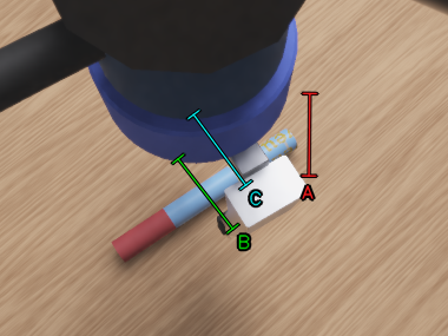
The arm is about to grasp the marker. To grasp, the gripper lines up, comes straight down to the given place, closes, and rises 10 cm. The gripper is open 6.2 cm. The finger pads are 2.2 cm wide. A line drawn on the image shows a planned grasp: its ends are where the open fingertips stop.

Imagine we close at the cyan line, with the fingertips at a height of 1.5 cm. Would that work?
No
